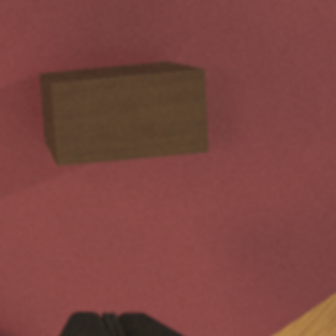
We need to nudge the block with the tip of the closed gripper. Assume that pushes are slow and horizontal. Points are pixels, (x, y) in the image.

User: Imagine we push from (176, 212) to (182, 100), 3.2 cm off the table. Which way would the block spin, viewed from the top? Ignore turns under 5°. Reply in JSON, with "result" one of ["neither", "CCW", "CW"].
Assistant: {"result": "CCW"}
